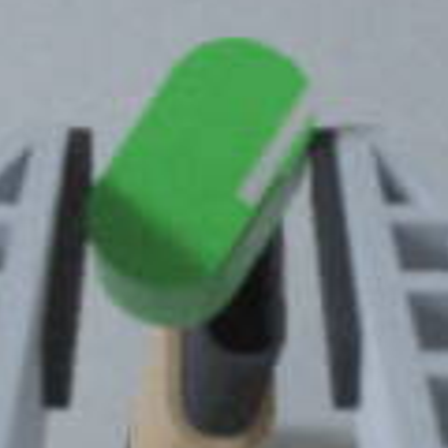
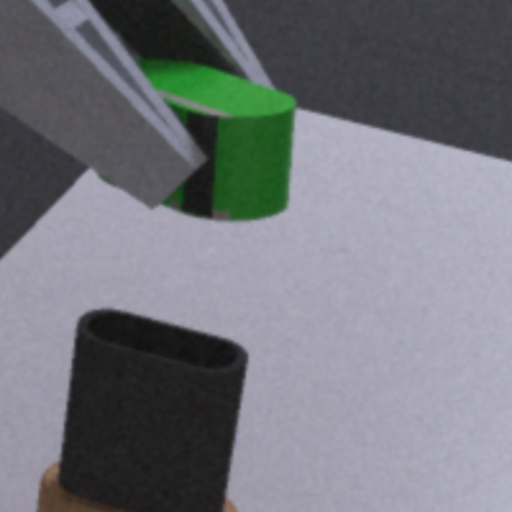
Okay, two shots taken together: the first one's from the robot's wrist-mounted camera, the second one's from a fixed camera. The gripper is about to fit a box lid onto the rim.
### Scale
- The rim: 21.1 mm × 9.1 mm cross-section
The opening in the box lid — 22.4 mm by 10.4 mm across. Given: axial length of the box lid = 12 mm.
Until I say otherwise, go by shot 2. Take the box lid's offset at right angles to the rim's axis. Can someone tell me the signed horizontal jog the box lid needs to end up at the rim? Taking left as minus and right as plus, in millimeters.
-0.8 mm

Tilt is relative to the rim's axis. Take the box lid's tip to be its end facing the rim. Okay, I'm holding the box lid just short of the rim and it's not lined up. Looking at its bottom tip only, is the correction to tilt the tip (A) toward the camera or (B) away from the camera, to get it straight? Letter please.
B

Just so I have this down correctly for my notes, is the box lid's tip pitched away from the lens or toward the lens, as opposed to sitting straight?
Toward

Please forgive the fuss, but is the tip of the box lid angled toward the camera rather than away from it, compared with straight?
Yes

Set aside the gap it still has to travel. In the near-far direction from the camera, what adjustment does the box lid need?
Move it nearer the camera.

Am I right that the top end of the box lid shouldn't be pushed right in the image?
No
